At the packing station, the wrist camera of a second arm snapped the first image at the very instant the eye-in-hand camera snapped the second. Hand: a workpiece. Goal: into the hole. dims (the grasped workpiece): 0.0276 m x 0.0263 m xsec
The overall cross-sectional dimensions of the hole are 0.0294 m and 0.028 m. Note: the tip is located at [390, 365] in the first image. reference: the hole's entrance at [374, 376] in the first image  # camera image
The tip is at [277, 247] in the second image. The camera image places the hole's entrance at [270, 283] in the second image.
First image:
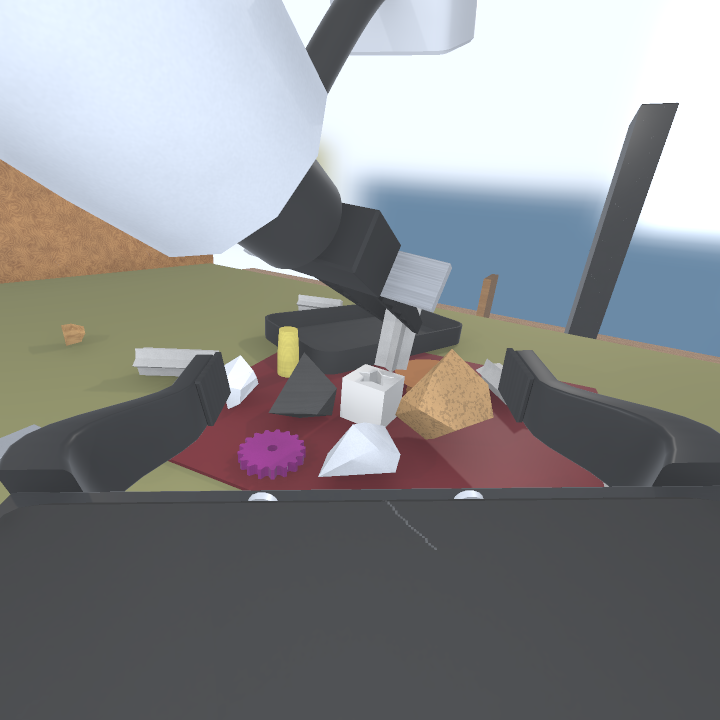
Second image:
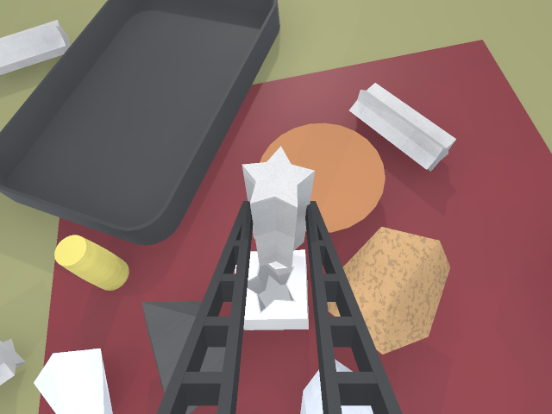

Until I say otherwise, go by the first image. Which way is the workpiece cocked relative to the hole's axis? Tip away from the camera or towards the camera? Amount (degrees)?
1° away
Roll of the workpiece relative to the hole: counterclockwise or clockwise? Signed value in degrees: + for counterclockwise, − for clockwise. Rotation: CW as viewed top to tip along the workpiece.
-24
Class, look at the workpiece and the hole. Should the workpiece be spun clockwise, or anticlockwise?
anticlockwise
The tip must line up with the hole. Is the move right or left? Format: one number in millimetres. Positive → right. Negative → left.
-12
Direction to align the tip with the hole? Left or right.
left
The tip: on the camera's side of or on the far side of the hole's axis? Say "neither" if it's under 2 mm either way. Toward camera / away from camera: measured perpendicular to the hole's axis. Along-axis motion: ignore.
far side
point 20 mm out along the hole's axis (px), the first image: [376, 354]
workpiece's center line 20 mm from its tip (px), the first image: [394, 343]
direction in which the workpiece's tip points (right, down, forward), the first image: [-0.17, 0.90, 0.41]
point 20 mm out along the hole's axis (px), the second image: [265, 273]
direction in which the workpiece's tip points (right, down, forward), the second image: [0.00, 0.46, 0.89]
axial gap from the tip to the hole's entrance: 6 mm
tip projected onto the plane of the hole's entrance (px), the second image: [278, 251]
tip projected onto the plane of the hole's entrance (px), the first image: [389, 371]
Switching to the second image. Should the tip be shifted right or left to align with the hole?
left
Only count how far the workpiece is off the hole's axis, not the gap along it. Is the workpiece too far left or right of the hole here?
right
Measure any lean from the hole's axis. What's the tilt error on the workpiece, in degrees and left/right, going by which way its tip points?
5° left
